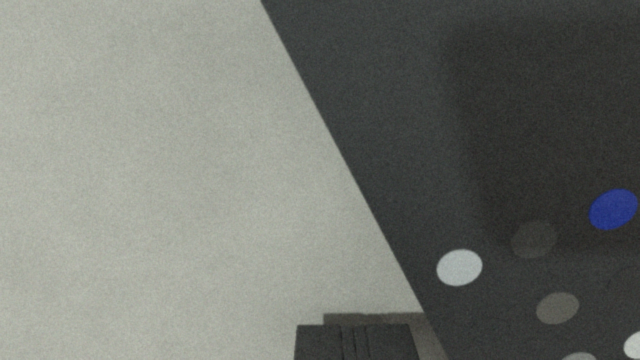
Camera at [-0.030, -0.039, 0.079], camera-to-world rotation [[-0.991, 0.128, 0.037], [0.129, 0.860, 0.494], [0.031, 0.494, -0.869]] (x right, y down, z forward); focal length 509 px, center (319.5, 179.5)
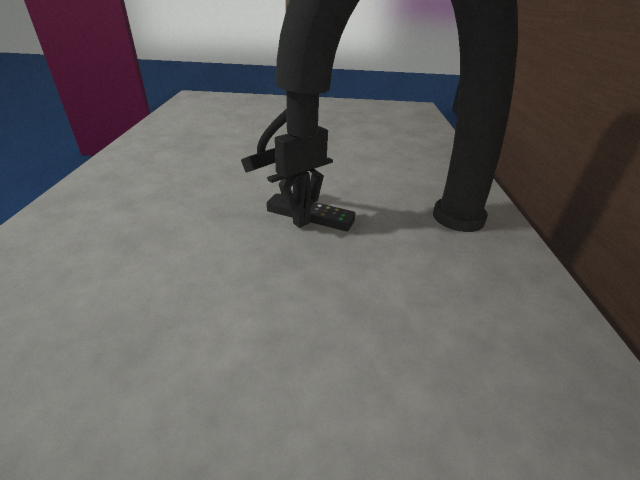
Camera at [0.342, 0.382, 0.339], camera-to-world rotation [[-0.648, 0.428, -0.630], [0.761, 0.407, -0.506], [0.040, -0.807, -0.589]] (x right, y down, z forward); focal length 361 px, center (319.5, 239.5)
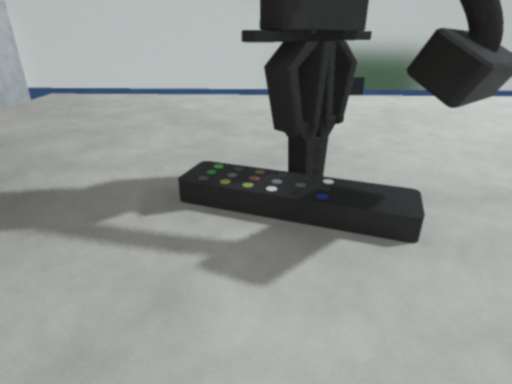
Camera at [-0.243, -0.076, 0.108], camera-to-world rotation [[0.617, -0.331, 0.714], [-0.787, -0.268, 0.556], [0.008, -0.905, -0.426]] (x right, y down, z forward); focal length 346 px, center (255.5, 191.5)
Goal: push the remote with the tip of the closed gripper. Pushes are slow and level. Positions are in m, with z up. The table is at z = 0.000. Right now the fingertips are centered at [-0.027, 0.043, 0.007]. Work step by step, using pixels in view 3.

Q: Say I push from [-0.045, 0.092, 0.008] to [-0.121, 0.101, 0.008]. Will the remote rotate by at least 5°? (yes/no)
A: Center of mass: [293, 195]
Path: [242, 166] to [156, 196]
Looking along the push, its line passes 0.063 m right of the center of mass.
Pushing on the right turns it counterclockwise.
Answer: yes
